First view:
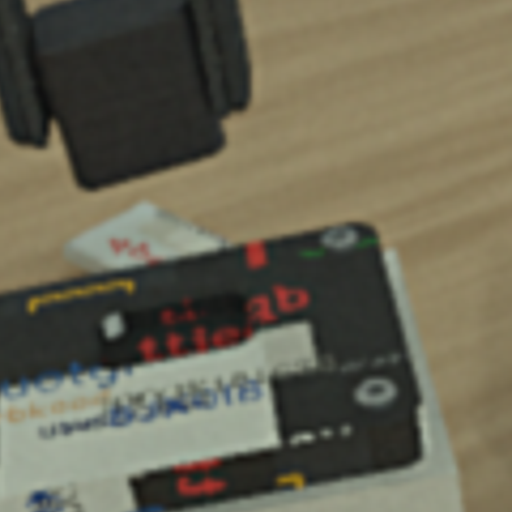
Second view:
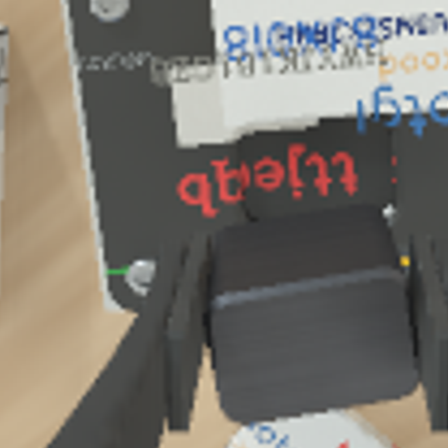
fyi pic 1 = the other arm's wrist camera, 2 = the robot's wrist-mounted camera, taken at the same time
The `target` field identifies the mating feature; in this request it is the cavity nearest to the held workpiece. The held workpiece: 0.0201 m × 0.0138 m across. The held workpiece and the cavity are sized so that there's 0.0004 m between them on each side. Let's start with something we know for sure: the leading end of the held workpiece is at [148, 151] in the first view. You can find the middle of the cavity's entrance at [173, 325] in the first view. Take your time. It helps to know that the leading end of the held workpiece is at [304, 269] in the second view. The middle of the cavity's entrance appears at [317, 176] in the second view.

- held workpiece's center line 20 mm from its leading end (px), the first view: [107, 8]
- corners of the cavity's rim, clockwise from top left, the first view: [97, 311], [243, 282], [252, 339], [100, 369]
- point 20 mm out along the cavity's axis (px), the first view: [143, 197]
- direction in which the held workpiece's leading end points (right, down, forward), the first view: [0.25, 0.73, 0.64]
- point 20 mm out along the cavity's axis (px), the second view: [318, 229]
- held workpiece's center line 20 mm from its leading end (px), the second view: [314, 350]
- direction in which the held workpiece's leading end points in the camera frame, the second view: [-0.05, -0.24, 0.97]
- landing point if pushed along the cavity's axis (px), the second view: [305, 198]
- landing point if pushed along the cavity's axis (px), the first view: [185, 310]
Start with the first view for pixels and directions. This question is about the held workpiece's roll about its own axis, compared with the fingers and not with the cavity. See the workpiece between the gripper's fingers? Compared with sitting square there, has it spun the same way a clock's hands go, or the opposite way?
It has spun the opposite way to a clock's hands, by 9°.
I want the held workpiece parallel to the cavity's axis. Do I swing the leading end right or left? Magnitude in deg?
left, 3 degrees
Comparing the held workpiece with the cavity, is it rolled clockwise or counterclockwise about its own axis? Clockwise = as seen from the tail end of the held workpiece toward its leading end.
counterclockwise
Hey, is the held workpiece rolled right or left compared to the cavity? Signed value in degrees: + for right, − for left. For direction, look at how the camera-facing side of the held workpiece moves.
4
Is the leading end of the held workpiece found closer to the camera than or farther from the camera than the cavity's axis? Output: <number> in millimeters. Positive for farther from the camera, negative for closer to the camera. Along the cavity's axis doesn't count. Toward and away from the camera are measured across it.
3
